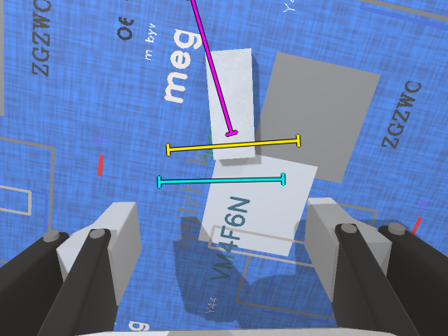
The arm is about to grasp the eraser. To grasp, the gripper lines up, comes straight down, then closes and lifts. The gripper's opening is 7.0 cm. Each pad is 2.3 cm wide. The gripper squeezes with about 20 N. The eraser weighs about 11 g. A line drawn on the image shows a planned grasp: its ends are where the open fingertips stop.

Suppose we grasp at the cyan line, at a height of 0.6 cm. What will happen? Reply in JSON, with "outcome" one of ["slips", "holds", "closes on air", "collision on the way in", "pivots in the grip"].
{"outcome": "closes on air"}
